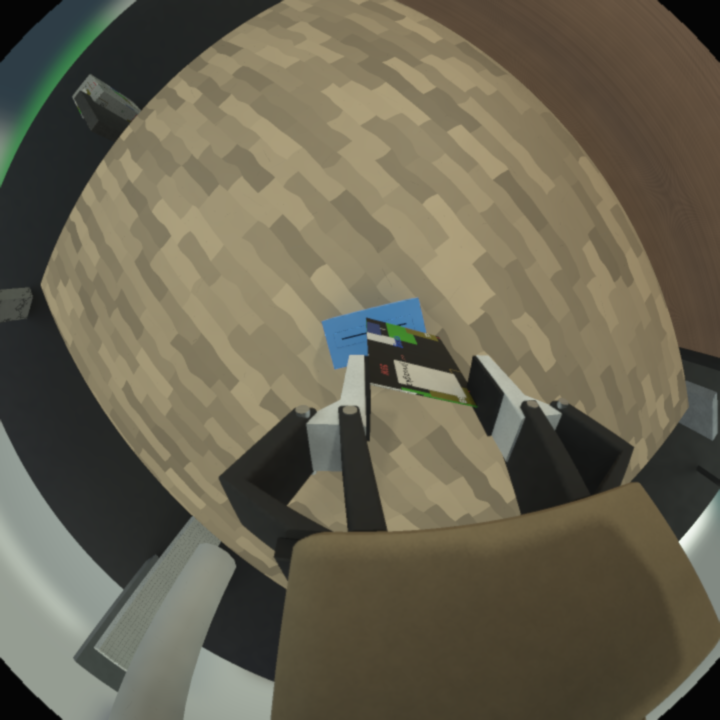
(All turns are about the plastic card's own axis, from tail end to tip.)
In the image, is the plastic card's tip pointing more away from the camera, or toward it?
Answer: away
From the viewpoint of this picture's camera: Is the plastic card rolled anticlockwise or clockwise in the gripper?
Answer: clockwise
